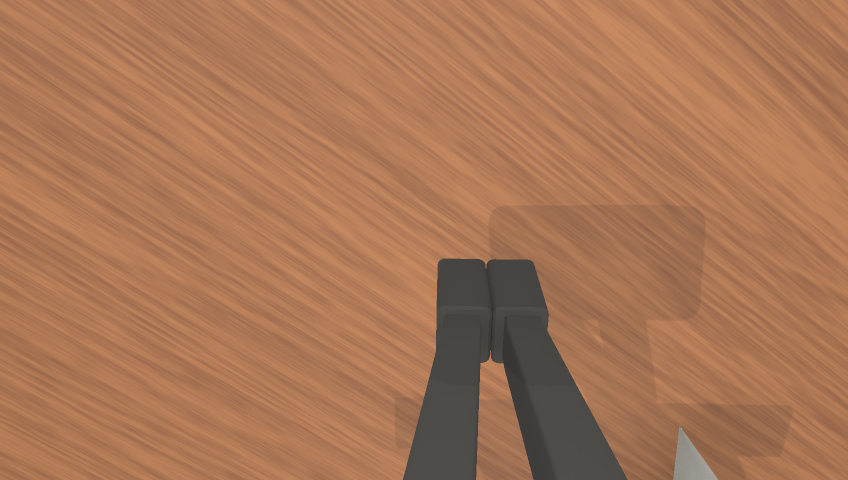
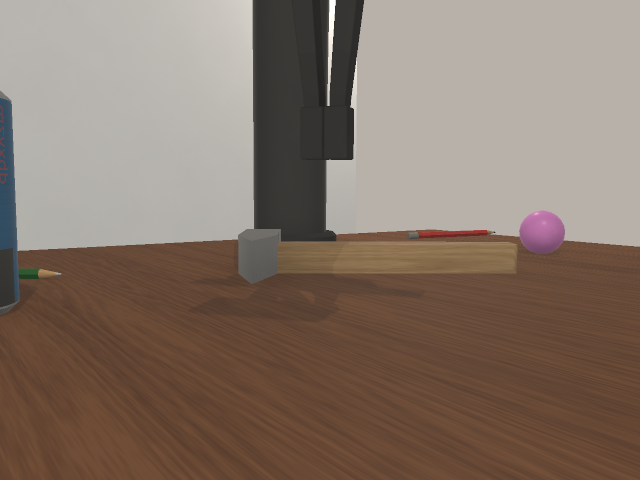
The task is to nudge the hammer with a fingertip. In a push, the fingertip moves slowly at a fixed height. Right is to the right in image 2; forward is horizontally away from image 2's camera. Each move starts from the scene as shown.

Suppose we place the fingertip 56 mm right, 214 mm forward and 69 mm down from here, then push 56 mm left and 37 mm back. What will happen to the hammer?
It slides, and turns clockwise by about 25° (seen from above).

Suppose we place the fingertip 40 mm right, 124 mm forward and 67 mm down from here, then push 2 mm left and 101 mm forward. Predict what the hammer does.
It slides, and turns counterclockwise by about 35° (seen from above).

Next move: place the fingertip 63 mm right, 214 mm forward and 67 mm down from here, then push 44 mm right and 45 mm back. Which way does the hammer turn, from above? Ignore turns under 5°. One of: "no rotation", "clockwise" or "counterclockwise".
clockwise

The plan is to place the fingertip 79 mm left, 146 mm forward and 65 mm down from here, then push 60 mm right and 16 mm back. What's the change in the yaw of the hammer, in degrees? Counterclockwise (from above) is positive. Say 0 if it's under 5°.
28

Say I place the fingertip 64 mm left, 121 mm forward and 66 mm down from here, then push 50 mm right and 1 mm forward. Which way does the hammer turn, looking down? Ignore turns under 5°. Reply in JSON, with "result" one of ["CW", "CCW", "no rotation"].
{"result": "CCW"}

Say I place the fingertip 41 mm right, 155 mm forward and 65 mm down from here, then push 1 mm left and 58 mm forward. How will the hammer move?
It slides, and turns counterclockwise by about 30° (seen from above).
